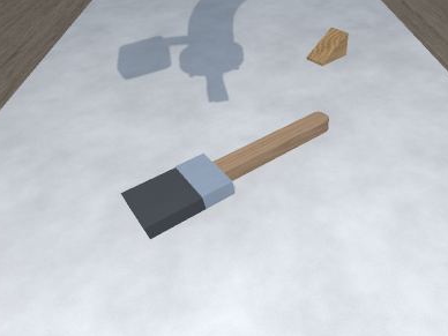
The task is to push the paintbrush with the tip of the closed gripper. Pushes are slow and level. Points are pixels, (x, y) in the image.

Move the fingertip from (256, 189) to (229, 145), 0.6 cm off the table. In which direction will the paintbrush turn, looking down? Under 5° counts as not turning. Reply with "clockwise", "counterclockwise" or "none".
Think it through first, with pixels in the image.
In the image, it goes mostly up.
The center of mass is at (222, 171).
The push's line passes right of the center of mass.
Pushing up, right of the center of mass, turns it counterclockwise.
Answer: counterclockwise
